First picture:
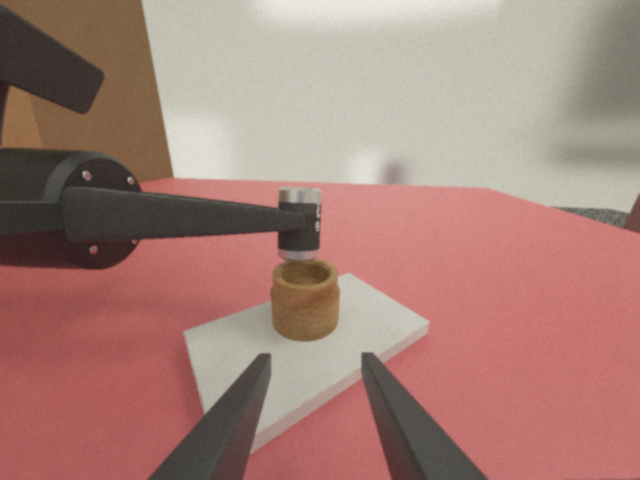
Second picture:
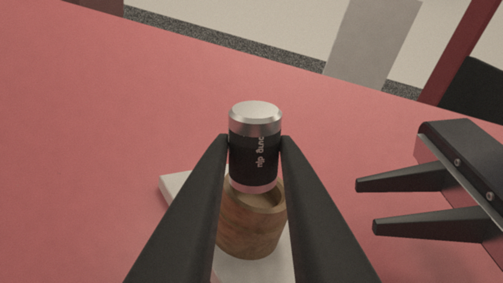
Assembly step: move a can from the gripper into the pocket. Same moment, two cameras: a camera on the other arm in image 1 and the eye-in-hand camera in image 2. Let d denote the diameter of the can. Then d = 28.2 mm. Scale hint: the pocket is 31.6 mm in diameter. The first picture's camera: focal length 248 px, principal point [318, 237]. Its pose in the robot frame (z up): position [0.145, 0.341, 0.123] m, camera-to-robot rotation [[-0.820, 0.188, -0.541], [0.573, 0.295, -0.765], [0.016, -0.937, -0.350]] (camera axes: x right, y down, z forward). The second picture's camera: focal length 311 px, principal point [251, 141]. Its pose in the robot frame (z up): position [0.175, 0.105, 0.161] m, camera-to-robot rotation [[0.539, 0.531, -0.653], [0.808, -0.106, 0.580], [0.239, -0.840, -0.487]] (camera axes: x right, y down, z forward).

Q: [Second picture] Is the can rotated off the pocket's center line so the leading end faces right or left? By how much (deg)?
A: Right, 12°
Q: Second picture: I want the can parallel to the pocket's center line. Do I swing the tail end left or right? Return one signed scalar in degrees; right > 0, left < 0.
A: 12
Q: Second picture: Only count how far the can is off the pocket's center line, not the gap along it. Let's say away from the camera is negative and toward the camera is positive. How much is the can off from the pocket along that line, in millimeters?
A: +5.8 mm
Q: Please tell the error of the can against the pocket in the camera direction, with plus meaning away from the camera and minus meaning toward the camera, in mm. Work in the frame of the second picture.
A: -5.8 mm
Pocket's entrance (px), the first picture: [305, 271]
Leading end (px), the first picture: [298, 257]
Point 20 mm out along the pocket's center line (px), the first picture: [305, 243]
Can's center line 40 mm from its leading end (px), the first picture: [300, 197]
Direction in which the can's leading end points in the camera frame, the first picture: [-0.04, 0.99, 0.14]
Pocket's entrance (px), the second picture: [257, 188]
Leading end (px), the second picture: [252, 181]
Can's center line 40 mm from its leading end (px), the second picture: [255, 119]
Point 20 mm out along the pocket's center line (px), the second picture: [266, 161]
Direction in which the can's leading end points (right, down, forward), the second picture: [-0.03, 0.88, 0.48]
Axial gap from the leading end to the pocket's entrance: 7.8 mm
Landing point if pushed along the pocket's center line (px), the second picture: [249, 191]
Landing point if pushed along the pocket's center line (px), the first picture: [298, 267]
